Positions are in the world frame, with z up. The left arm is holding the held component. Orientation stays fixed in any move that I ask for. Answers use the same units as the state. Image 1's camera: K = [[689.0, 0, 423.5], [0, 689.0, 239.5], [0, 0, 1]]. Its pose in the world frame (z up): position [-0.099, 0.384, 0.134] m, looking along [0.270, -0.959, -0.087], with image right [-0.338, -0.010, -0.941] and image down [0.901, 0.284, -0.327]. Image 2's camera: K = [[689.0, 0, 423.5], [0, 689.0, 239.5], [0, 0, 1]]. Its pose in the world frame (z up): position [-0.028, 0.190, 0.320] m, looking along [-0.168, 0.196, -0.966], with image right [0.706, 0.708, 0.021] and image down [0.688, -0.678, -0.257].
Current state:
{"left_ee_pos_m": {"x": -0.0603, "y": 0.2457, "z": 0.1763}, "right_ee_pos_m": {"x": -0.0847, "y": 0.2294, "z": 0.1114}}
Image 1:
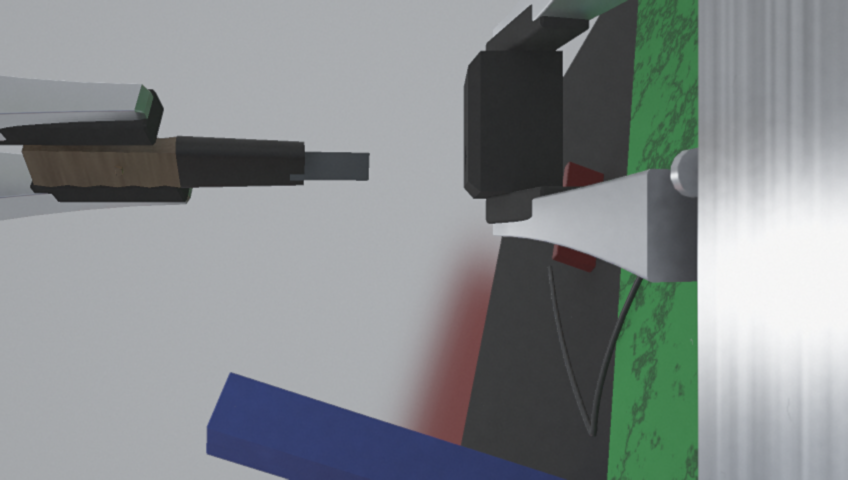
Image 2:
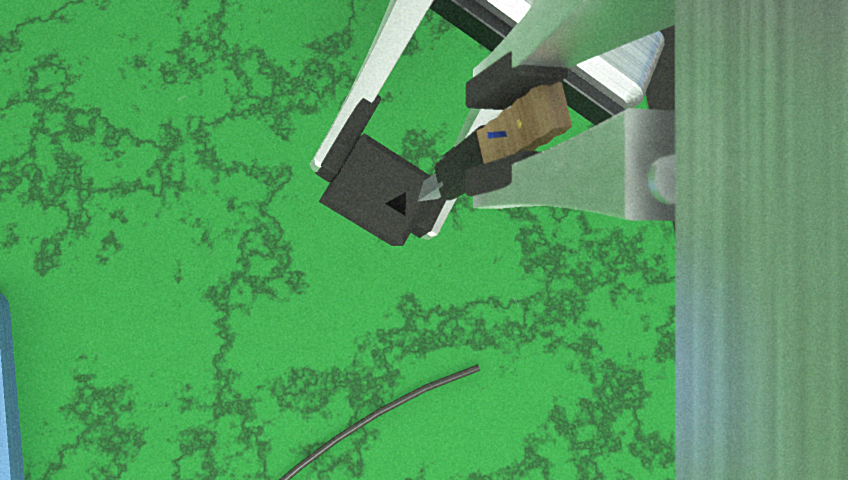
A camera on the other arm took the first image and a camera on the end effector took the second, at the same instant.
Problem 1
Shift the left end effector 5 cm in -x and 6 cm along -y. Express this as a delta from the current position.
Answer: {"x": -0.0500, "y": -0.0600, "z": 0.0000}
